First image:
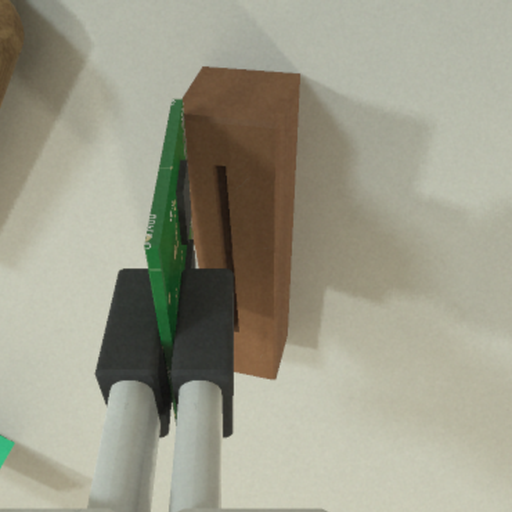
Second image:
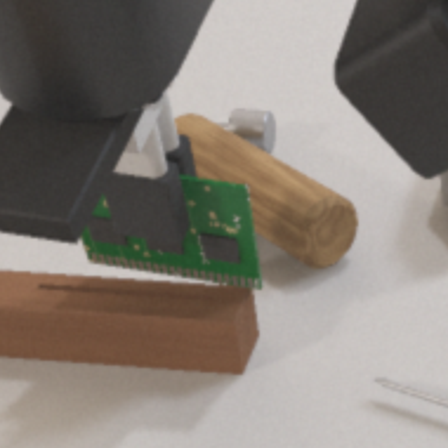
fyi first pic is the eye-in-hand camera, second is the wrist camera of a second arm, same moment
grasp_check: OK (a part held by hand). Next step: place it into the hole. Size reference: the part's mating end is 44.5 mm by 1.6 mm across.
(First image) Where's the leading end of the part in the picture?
[188, 222]

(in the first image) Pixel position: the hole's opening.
[228, 263]

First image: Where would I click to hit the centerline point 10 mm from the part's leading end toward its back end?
[184, 258]

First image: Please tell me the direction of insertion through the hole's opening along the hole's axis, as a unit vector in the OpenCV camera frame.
[0.27, -0.78, 0.57]

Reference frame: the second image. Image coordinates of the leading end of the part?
[176, 274]

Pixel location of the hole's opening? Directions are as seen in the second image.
[125, 292]

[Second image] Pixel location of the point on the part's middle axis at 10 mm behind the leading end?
[169, 247]

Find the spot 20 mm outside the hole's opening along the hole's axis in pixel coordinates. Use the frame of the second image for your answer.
[109, 220]

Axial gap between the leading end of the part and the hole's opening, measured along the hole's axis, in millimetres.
2 mm

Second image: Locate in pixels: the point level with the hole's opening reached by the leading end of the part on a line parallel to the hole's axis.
[177, 281]

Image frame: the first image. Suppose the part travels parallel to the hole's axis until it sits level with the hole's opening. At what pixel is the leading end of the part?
[191, 215]

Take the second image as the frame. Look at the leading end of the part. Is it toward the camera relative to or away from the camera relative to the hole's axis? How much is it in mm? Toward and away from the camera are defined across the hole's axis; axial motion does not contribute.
away, 1 mm

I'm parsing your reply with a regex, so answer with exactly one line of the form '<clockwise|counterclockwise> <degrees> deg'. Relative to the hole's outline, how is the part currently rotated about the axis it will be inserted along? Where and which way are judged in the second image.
clockwise 3 deg

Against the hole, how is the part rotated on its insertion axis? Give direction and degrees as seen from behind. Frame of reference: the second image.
Clockwise 3°

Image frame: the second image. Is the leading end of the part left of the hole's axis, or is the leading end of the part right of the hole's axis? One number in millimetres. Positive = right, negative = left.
13

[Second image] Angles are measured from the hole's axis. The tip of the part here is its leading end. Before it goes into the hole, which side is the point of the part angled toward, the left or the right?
It's angled toward the right.

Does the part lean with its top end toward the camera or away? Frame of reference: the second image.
toward

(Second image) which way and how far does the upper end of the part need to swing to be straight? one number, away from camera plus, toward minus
+16°

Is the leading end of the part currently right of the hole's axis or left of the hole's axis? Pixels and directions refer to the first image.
left

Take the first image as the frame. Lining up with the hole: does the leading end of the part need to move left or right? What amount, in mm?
right, 10 mm
